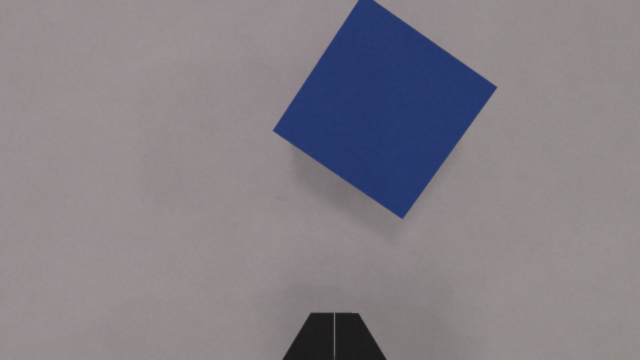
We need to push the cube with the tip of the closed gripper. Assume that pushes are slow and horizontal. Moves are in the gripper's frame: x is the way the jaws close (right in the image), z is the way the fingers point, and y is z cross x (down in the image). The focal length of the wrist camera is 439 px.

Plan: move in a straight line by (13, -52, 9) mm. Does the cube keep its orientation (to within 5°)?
No.
